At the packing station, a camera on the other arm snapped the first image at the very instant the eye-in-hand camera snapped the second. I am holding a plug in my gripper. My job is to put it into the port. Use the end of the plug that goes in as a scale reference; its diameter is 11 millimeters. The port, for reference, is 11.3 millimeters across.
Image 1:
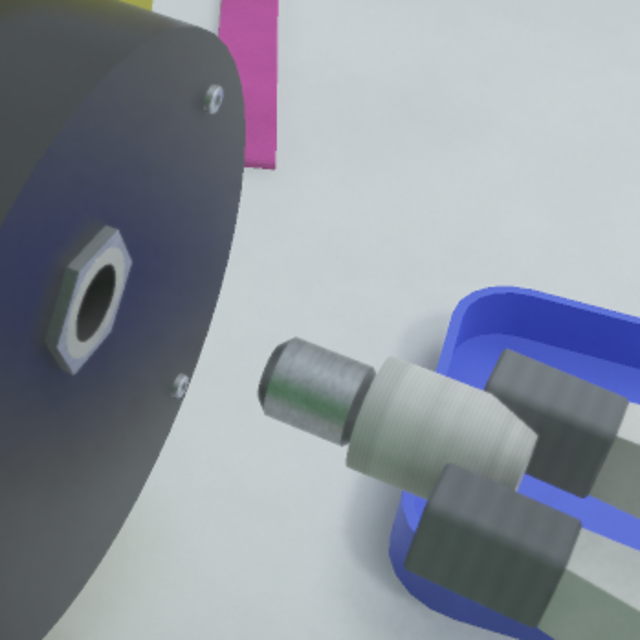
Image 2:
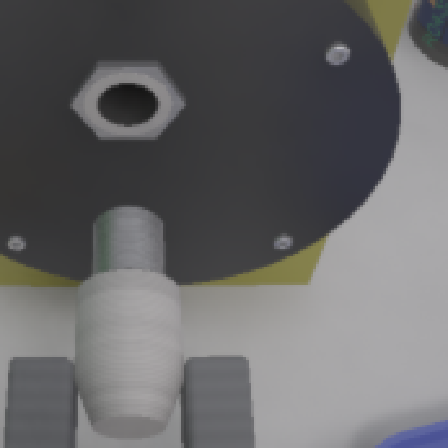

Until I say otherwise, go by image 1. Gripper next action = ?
It's lined up and straight, so push it straight in.
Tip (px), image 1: (269,371)
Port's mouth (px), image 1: (95,303)
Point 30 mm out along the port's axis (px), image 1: (298,383)
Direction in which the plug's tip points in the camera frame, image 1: [-0.89, -0.35, 0.28]
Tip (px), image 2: (128,219)
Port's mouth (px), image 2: (127,105)
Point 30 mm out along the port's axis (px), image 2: (128,240)
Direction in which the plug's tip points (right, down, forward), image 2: [0.00, -0.80, 0.60]
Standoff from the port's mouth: 25.9 mm
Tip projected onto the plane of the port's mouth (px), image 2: (127,104)
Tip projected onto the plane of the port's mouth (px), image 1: (96,302)
